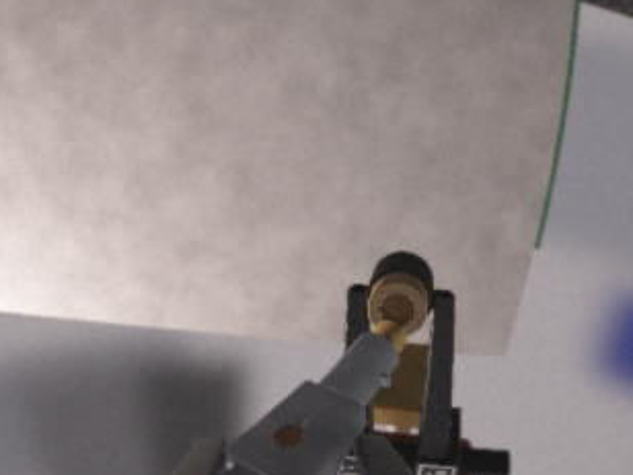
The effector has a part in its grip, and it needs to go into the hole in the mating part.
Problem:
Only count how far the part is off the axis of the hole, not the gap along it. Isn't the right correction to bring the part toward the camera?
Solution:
No
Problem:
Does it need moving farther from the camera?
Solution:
Yes.
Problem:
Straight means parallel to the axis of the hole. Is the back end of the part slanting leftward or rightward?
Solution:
It slants leftward.
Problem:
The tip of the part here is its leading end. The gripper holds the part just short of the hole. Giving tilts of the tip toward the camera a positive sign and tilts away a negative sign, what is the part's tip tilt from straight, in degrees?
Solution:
+20.2°
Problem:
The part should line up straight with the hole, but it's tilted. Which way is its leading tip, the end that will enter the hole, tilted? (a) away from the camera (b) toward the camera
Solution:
b
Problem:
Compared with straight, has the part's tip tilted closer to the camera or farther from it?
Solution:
Closer to the camera.
